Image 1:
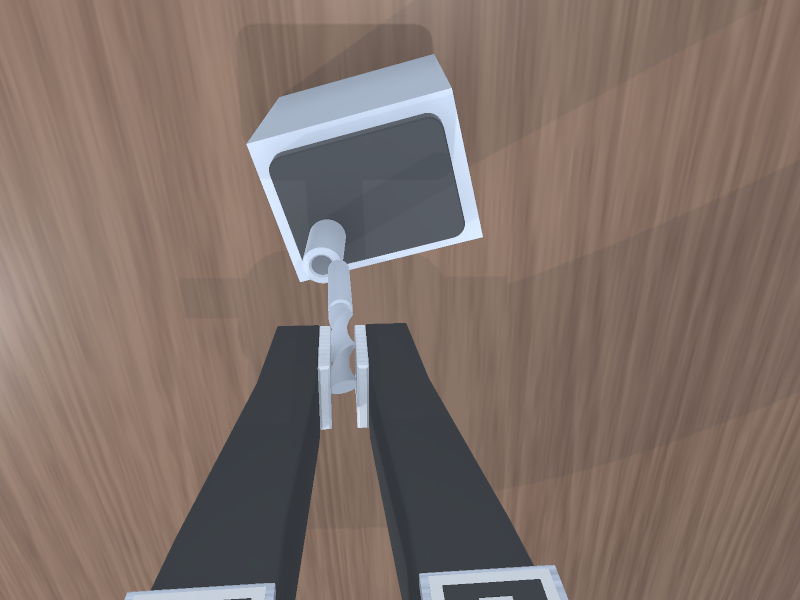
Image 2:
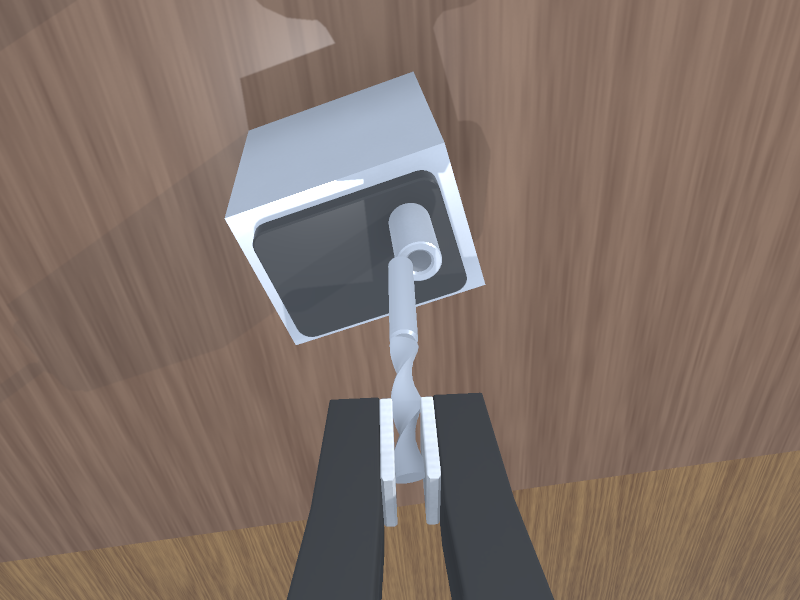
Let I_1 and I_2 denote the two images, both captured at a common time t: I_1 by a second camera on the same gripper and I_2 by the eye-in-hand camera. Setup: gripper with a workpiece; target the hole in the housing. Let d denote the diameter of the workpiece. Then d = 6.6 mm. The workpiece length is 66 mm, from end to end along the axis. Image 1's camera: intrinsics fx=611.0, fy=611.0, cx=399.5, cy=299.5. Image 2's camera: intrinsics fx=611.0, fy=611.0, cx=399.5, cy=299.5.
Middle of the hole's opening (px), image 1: [322, 266]
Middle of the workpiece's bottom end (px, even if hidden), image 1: [338, 268]
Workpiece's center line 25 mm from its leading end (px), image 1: [340, 303]
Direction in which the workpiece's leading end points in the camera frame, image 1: [-0.11, -0.43, 0.90]
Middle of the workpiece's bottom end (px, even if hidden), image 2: [400, 264]
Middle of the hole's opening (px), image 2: [419, 262]
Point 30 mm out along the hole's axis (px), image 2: [436, 331]
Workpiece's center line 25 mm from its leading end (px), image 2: [403, 327]
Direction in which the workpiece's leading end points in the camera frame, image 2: [-0.03, -0.64, 0.77]
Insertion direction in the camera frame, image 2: [-0.10, -0.58, 0.81]
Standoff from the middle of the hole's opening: 1 mm
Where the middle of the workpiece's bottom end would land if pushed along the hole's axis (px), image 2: [400, 262]
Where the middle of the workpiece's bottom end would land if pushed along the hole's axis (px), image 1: [338, 267]
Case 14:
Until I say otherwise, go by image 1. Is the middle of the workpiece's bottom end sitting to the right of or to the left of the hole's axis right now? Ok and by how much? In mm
Right, 5 mm
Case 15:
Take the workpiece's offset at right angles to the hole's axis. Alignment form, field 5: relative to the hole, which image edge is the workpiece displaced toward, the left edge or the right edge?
Right edge
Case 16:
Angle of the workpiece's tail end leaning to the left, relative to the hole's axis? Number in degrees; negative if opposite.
-4
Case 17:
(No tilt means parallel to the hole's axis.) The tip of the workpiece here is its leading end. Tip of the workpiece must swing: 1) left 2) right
2
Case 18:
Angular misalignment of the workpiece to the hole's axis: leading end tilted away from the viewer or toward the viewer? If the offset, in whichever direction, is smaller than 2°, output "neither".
Away
